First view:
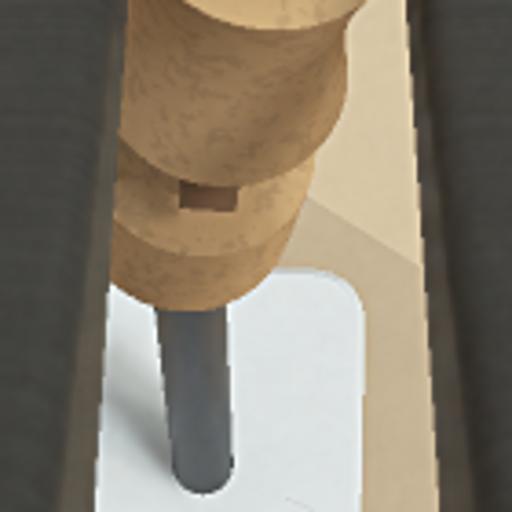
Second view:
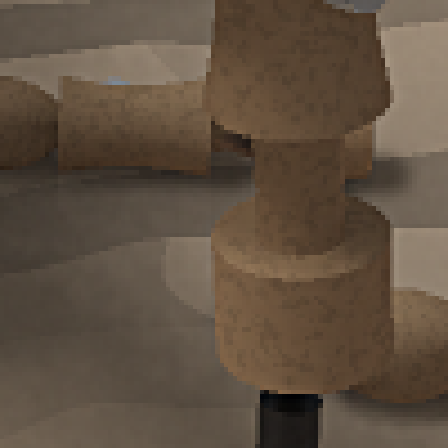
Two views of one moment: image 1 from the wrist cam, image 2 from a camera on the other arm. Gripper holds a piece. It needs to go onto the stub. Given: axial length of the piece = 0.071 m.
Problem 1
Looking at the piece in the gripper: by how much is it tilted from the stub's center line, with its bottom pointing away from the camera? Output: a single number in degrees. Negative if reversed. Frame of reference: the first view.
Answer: 1.5
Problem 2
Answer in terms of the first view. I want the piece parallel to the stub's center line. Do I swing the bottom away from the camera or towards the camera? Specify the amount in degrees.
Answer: towards, 1.5°
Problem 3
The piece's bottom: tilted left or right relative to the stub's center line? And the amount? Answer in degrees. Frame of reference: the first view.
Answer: left, 7.0°
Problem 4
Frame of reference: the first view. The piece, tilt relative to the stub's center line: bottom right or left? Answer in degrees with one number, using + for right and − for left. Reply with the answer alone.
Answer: -7.0
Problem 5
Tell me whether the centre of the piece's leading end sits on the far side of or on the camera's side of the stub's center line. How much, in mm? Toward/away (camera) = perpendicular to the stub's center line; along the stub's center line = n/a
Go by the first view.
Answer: far side, 1.2 mm
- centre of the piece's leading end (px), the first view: (183, 207)
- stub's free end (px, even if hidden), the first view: (185, 243)
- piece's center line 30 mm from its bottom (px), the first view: (228, 44)
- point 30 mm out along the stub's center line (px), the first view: (173, 81)
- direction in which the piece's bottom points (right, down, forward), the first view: [-0.12, 0.47, 0.88]
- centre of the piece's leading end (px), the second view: (304, 348)
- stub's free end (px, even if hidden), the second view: (291, 386)
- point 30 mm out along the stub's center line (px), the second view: (309, 90)
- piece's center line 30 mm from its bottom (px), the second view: (295, 60)
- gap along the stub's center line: 4.4 mm
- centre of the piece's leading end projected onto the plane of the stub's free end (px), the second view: (302, 390)
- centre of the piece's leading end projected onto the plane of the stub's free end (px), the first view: (185, 228)
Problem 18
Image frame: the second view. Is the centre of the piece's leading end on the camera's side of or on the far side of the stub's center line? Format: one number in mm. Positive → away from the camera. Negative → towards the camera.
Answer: -0.6
